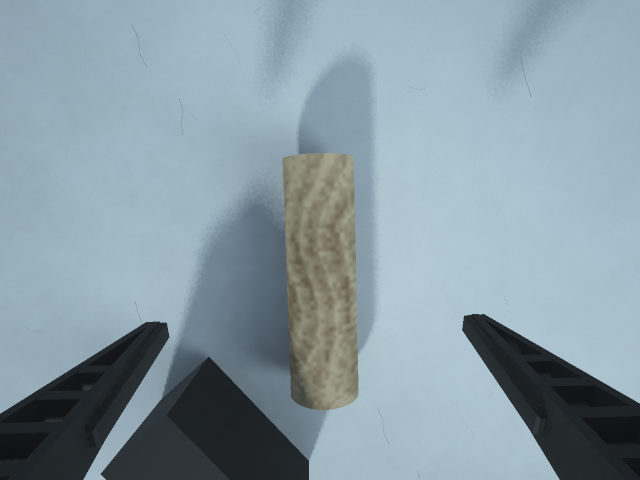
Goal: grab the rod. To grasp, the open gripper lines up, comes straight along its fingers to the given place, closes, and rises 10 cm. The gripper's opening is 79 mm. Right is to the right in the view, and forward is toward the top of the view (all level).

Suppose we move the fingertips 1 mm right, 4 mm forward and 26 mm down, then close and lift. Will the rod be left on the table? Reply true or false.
true

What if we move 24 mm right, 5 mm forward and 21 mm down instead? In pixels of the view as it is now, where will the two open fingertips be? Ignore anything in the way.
[269, 292] and [511, 286]

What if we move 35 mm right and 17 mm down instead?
[303, 311] and [552, 305]

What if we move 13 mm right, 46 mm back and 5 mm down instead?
[226, 479] and [496, 471]
